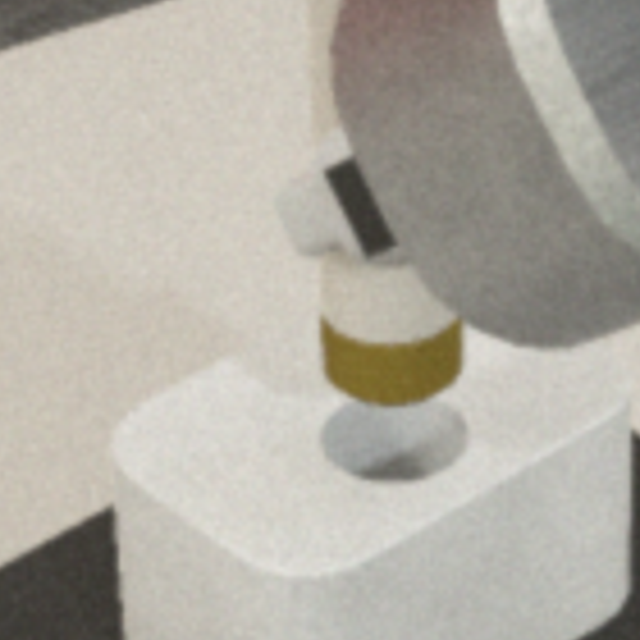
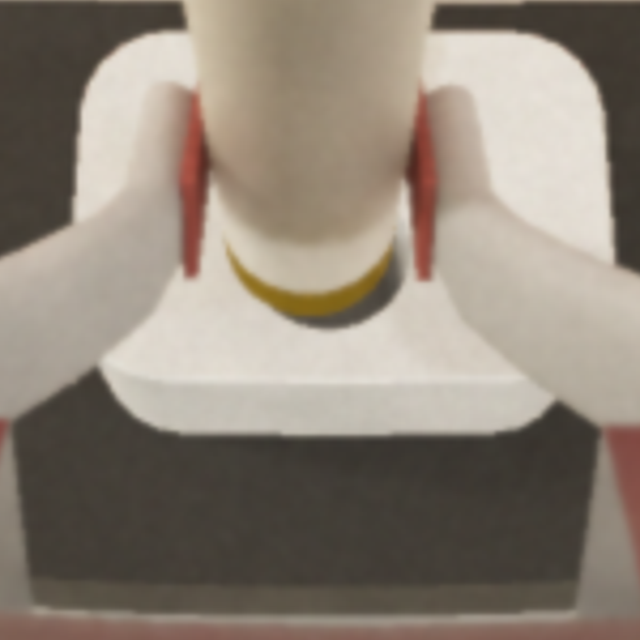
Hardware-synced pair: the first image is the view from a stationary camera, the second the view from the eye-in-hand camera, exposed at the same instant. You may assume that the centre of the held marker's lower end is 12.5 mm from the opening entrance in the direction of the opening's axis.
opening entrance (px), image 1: (394, 436)
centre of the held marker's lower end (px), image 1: (393, 368)
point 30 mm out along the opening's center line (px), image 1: (388, 228)
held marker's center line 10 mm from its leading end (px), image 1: (391, 298)
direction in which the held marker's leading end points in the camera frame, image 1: [0.00, 0.79, 0.61]
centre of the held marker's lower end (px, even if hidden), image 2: (309, 238)
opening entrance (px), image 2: (327, 250)
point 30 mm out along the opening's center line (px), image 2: (333, 153)
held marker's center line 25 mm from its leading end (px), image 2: (309, 150)
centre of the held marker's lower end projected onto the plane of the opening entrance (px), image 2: (308, 273)
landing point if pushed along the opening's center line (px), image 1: (395, 453)

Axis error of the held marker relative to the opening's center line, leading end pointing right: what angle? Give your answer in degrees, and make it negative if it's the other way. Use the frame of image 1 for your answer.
0.2

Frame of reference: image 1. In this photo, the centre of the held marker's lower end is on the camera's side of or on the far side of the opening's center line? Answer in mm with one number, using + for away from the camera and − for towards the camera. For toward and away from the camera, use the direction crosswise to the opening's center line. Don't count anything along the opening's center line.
-3.2

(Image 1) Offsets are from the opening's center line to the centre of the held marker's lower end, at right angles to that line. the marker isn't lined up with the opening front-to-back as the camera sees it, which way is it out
forward, toward the camera

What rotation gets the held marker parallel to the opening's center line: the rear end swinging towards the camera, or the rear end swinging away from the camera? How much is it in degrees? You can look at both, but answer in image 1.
0.1° away
